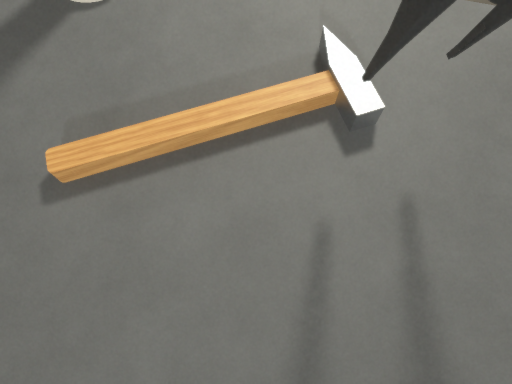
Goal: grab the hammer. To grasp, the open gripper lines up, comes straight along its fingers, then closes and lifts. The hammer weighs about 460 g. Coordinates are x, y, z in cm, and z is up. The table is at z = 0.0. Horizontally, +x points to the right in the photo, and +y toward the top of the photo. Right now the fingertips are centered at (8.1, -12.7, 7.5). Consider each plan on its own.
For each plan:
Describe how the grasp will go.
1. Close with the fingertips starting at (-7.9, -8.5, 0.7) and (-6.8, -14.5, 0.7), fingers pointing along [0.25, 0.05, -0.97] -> It swings in the fingers, since they grip too far from its center of mass.
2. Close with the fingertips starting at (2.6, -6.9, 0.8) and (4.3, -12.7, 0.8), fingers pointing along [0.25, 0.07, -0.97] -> It's held firmly, and lifts cleanly.
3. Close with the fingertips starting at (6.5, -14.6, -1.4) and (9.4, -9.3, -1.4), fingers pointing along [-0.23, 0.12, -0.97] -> A finger hits the table on the way in.
